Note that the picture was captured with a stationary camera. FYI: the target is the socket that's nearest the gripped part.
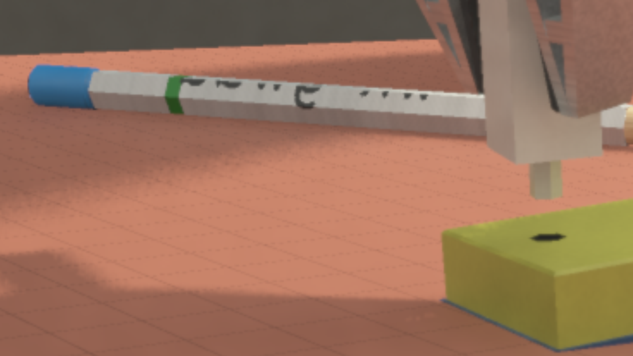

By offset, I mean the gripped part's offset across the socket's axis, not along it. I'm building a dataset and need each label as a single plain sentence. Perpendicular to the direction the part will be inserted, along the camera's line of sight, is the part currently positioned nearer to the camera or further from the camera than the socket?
It is positioned further from the camera.
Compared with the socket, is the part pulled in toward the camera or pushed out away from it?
Pushed out
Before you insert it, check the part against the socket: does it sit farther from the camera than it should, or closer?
Farther
